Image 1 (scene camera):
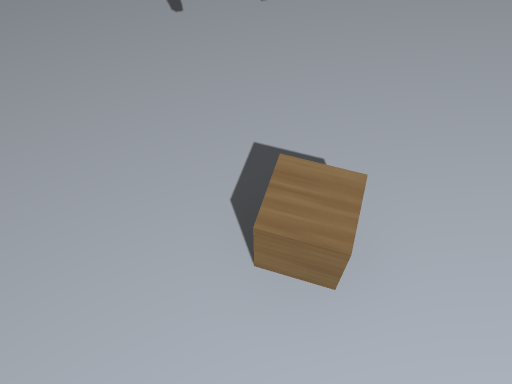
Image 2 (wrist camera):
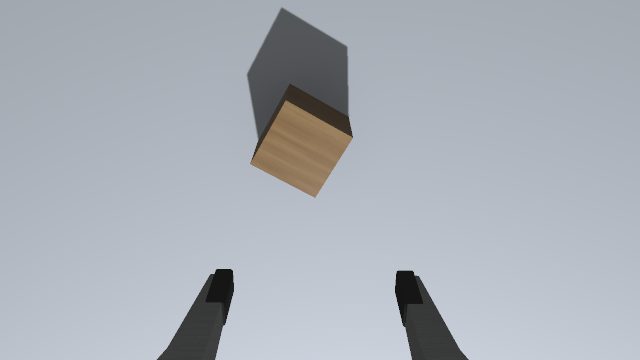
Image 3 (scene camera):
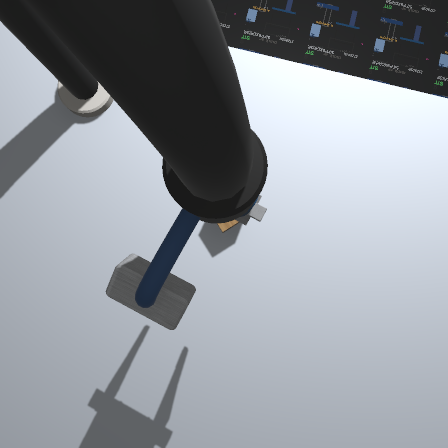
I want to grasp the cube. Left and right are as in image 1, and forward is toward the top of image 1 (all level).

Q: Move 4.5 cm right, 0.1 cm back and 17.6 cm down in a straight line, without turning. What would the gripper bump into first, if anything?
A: The cube
